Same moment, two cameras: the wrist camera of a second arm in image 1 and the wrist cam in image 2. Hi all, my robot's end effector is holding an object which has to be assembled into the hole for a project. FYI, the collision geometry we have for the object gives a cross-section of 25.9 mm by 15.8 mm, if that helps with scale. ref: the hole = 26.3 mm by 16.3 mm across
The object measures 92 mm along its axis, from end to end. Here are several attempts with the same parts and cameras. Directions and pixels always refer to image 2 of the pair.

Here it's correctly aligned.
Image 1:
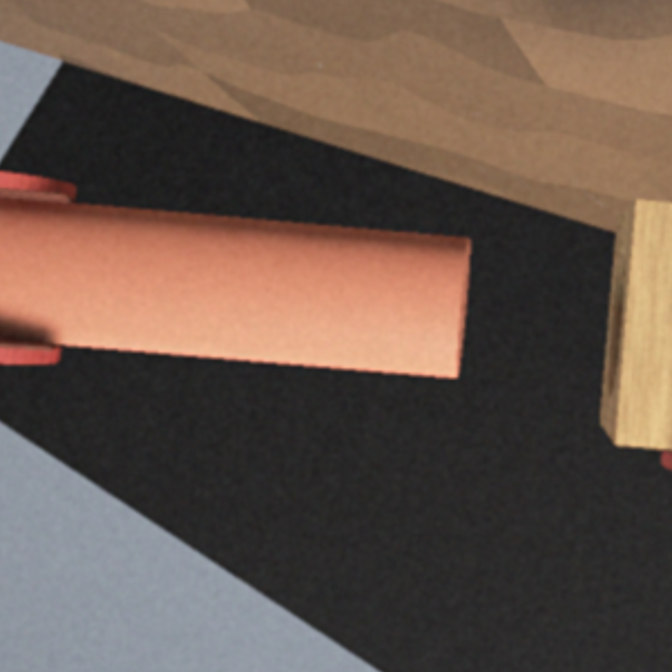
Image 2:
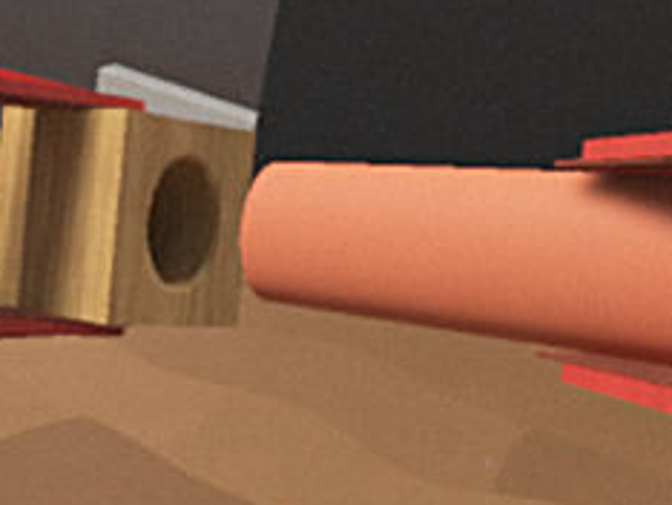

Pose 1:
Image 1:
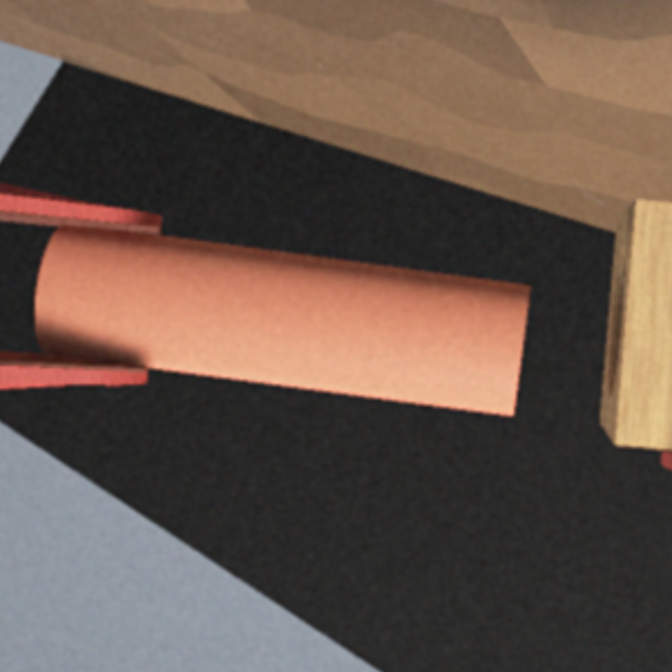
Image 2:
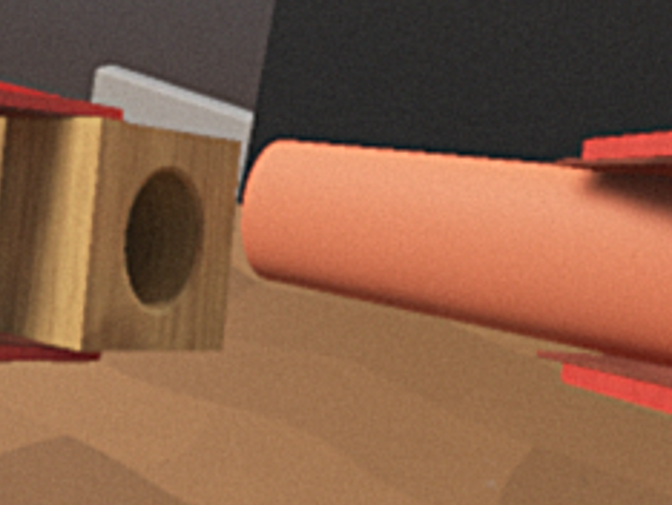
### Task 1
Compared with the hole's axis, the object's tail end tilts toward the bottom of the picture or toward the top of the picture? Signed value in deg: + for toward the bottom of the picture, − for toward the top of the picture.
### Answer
2.8
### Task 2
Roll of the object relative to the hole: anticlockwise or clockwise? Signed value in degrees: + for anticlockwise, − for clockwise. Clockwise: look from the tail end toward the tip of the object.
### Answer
0.0
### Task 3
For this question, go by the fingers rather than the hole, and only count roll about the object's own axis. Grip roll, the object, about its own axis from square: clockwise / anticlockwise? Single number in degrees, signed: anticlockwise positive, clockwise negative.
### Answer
0.0
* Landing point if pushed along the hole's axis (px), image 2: [220, 206]
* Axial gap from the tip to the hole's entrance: 17 mm

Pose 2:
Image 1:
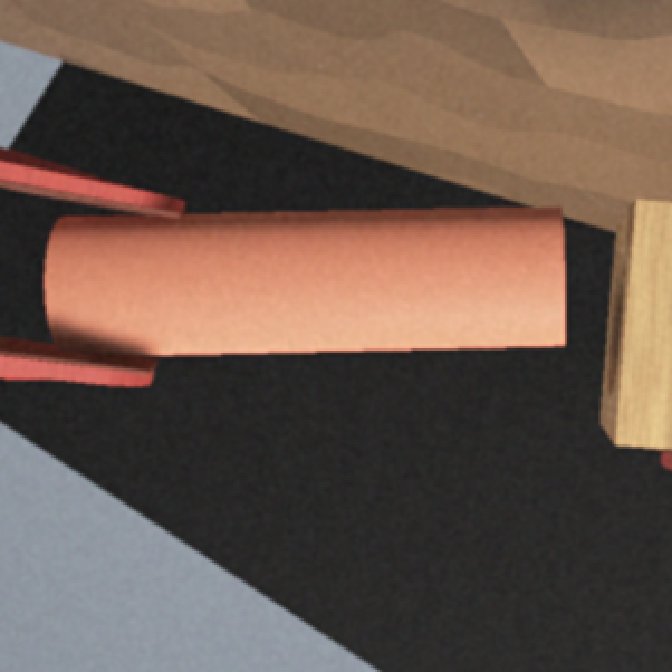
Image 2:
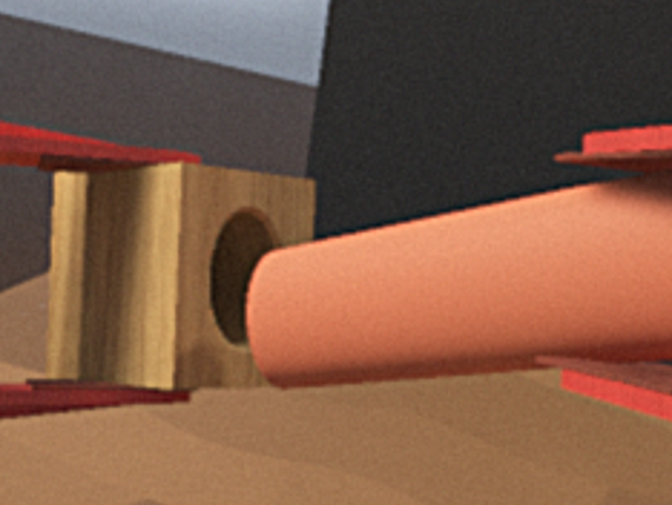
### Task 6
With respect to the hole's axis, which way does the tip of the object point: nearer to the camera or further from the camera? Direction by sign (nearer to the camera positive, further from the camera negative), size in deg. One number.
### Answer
0.8
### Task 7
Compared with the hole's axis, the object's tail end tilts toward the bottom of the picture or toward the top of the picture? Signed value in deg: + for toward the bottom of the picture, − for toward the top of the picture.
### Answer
-6.2
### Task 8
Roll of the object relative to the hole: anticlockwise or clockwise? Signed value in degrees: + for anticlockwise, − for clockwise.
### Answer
0.0
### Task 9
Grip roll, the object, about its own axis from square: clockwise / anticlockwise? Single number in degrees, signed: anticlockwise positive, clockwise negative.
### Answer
0.0
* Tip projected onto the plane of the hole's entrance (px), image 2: [247, 318]
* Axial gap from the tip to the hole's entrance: 11 mm

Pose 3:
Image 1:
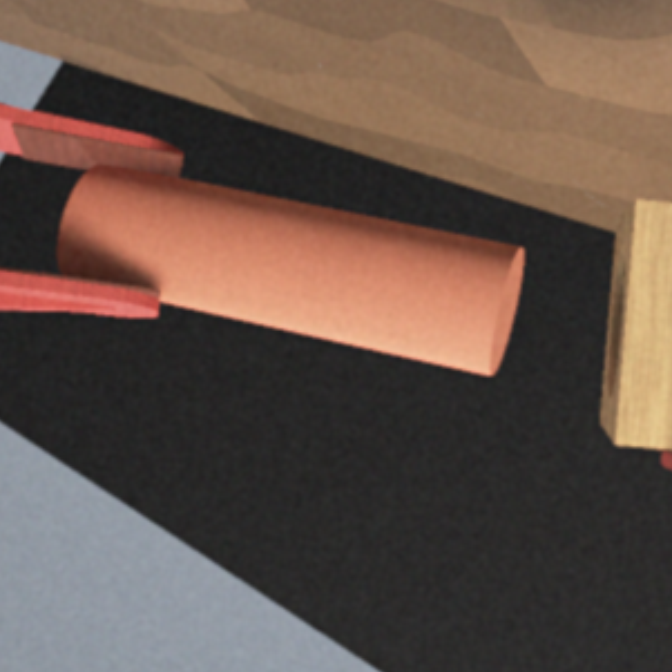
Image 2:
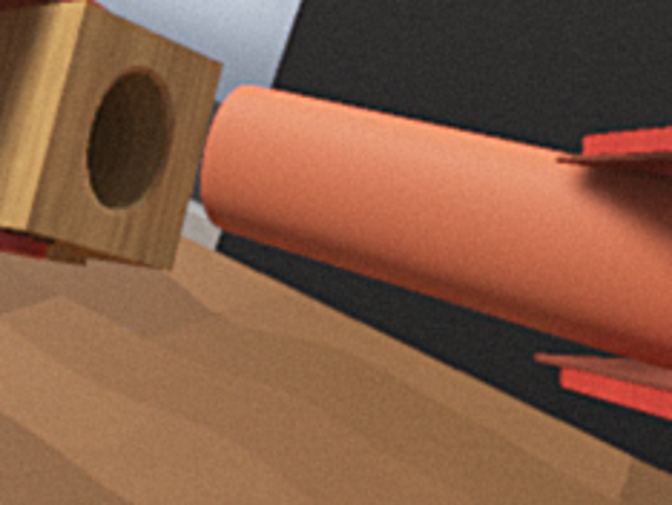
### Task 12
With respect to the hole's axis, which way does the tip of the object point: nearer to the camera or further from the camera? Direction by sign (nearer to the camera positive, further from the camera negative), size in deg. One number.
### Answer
8.2
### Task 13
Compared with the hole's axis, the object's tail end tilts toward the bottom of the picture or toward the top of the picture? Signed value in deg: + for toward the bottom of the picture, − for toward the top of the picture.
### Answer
9.6
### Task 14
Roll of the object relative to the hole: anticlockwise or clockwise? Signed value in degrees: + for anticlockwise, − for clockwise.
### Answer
10.5
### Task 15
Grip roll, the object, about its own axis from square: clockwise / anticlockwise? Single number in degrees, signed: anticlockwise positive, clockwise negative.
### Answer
0.7
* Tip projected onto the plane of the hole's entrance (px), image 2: [167, 155]
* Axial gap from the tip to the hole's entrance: 21 mm
